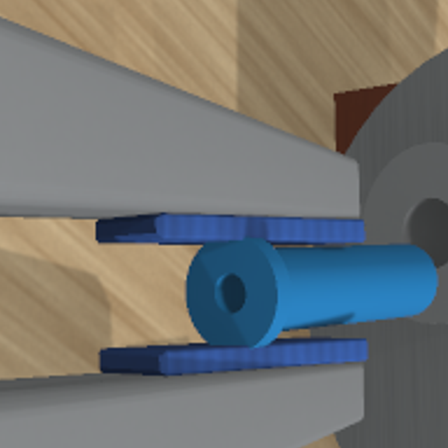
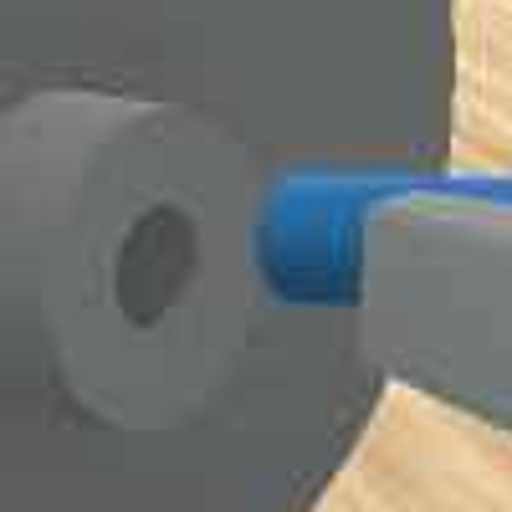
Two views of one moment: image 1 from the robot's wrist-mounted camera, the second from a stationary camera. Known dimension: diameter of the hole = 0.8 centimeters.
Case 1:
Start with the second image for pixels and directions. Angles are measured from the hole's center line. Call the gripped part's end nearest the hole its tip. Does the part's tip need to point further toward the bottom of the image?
No
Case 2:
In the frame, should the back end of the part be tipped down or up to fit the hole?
down
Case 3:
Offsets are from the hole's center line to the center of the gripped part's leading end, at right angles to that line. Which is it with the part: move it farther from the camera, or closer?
Move it closer to the camera, 4.3 mm.
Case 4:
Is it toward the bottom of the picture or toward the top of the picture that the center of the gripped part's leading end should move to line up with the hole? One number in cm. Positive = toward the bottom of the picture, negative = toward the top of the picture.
0.32
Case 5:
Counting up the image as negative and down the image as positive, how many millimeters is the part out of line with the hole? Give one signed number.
-3.2 mm
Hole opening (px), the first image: [430, 233]
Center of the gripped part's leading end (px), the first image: [405, 280]
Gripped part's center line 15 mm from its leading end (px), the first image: [325, 286]
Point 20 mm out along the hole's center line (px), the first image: [308, 232]
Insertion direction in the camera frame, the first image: [0.68, -0.05, 0.74]
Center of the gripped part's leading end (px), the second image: [295, 240]
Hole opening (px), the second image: [158, 270]
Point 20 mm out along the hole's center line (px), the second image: [416, 315]
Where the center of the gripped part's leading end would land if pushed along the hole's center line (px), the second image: [211, 226]
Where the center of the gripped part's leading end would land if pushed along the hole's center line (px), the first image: [443, 279]
